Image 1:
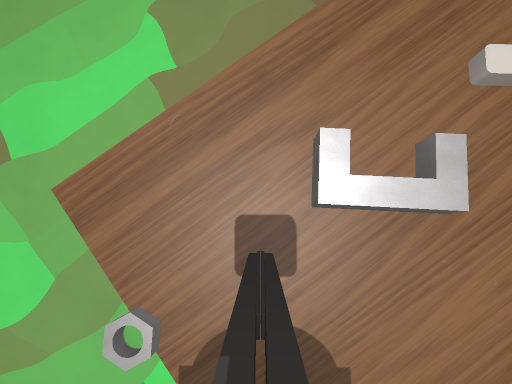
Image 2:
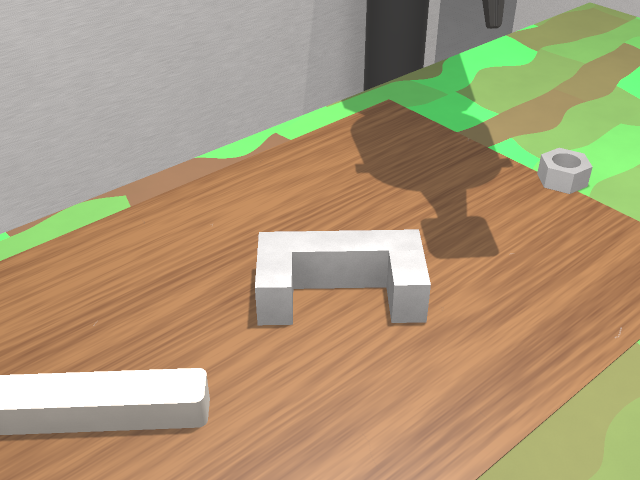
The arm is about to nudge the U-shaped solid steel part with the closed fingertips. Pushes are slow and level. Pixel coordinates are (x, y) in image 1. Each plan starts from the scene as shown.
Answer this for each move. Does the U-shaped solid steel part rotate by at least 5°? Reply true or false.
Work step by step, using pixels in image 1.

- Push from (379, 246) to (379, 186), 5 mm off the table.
Center of mass: (384, 180)
The line of the push goes through the center of mass.
That leaves almost no lever to turn it.
Answer: false

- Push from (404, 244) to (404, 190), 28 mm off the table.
Center of mass: (384, 180)
Looking along the push, its line passes 11 mm right of the center of mass.
Pushing on the right turns it counterclockwise.
Answer: true

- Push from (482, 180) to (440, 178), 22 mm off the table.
Center of mass: (384, 180)
Looking along the push, its line passes 3 mm right of the center of mass.
That leaves almost no lever to turn it.
Answer: false
